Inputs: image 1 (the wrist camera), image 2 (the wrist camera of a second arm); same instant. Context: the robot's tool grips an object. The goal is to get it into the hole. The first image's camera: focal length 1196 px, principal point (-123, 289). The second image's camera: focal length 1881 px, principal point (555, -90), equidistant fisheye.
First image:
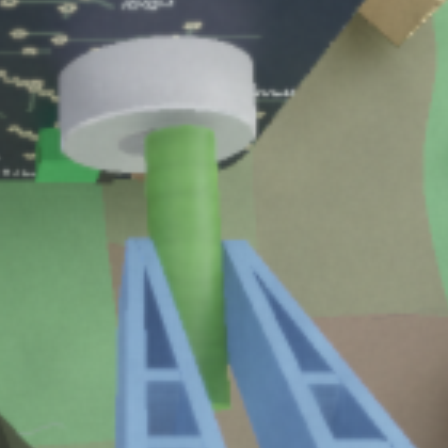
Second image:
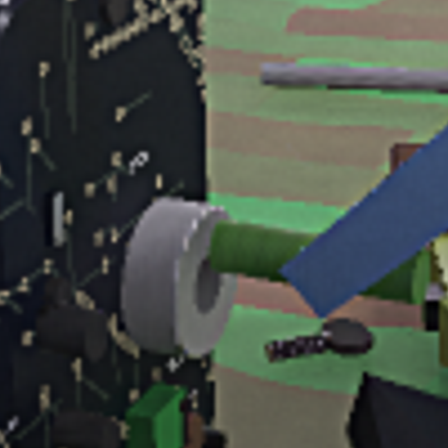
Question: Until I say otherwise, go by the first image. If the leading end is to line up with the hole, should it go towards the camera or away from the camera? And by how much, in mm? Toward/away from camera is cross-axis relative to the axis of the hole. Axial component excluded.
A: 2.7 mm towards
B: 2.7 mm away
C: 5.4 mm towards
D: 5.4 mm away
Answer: D
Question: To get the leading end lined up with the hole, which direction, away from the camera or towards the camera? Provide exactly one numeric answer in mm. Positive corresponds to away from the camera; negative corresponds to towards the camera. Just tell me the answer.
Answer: 5.4
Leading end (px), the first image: (179, 137)
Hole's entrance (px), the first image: (157, 143)
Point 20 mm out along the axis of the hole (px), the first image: (164, 304)
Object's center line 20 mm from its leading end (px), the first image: (188, 305)
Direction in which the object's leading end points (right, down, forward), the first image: [0.01, -0.97, 0.22]
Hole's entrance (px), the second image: (208, 283)
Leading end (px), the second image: (220, 245)
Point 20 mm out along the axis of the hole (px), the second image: (333, 304)
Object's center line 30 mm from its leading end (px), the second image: (411, 276)
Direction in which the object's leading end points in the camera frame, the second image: [-0.96, -0.09, 0.25]
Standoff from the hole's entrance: 1.5 mm
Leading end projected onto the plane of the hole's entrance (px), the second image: (211, 243)
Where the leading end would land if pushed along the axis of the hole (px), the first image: (178, 125)
